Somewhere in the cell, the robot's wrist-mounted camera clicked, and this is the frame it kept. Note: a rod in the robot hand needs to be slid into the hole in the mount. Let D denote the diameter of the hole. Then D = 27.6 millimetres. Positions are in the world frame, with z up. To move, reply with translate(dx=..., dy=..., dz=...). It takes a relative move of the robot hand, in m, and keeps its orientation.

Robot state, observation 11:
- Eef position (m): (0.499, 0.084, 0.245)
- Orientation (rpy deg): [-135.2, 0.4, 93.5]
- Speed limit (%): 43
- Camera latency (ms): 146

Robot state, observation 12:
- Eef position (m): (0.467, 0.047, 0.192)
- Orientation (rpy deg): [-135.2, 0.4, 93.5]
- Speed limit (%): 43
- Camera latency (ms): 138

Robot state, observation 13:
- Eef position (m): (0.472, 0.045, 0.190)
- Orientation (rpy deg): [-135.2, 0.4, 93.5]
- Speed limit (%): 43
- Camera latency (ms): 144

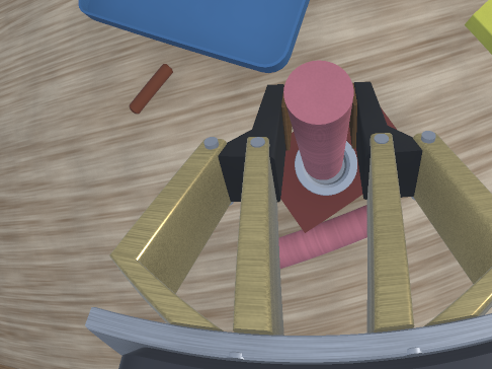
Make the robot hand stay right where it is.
translate(dx=0.000, dy=0.000, dz=0.000)
